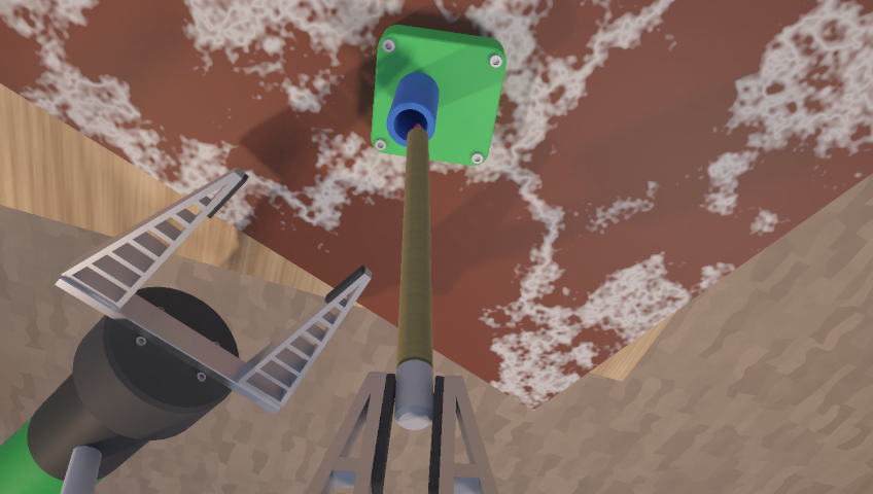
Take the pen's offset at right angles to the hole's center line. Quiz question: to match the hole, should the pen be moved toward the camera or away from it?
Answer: Away from it
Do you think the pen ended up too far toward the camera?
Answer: Yes
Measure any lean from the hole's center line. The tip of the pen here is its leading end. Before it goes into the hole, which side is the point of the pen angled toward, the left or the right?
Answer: It's angled toward the left.
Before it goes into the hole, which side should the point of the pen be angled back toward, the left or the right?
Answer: It should be angled back toward the right.
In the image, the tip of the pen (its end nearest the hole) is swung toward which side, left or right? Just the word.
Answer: left
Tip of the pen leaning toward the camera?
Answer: Yes
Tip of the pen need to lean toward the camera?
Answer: No
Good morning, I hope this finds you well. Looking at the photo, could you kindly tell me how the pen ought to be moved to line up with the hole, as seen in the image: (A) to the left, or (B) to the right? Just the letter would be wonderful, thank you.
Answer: A
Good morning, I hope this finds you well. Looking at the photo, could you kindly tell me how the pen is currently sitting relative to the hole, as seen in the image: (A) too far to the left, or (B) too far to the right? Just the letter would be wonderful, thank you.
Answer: B
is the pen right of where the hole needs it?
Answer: yes
